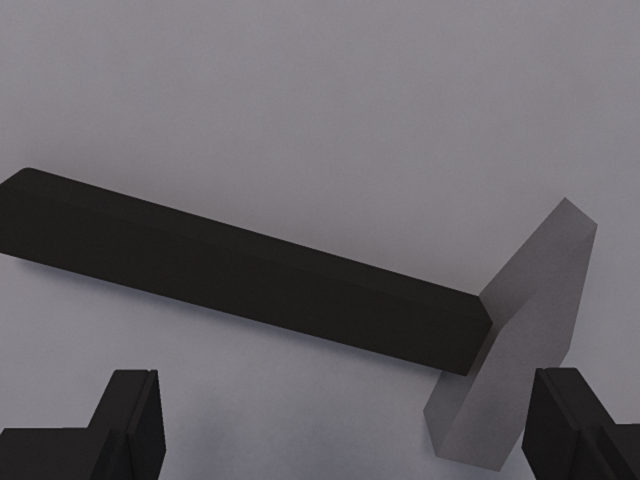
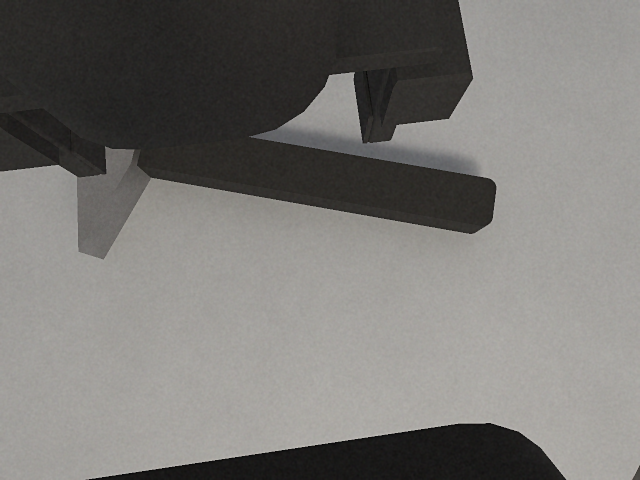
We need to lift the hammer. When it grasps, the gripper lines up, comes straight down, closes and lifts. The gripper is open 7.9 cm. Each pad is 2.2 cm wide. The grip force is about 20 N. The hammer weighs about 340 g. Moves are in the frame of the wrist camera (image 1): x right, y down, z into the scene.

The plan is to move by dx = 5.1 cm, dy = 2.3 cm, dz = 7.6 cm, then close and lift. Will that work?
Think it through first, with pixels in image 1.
Open fingertips: [371, 415] and [601, 414]
Their height above the table: 1.5 cm
Way in: clear.
The fingers overlap it by 0.8 cm from their tips.
Width at the pads: 2.9 cm
Once gripped, the pads press on it head-on.
Weight: about 340 g
Center of mass: [479, 349], 2.4 cm horizontally from the middle of where it's gripped
The pads can hold that.
Answer: Yes
